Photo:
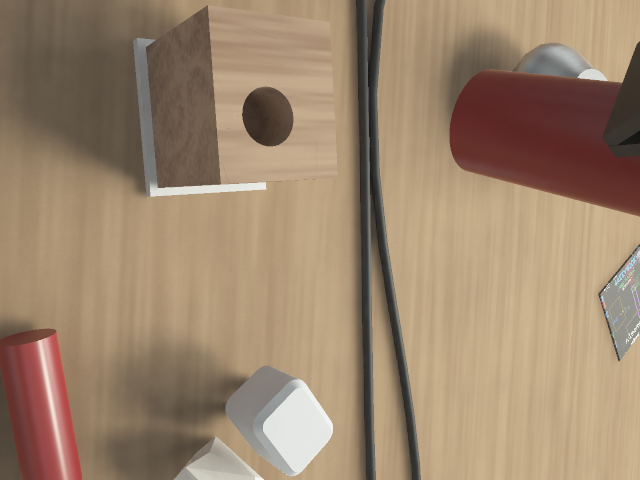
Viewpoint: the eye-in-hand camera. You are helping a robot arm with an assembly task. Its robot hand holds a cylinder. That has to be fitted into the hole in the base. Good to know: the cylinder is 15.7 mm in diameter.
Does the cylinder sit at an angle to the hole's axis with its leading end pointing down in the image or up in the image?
Up
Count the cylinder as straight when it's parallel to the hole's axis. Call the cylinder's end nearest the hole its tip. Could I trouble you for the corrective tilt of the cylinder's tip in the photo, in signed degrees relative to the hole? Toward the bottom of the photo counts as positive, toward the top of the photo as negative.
+16°
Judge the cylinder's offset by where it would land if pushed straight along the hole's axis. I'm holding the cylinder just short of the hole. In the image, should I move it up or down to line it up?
up
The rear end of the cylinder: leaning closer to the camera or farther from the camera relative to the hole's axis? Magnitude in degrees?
Farther, 2°
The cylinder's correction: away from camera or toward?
Away from the camera.
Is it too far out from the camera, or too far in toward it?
Too far in toward the camera, 9.6 mm.
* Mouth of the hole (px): [268, 116]
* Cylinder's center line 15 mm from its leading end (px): [574, 138]
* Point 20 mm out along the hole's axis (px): [309, 106]
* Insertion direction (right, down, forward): [-0.58, -0.05, 0.82]
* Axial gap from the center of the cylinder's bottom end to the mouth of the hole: 78.1 mm
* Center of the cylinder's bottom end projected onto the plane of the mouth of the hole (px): [245, 156]
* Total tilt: 16°
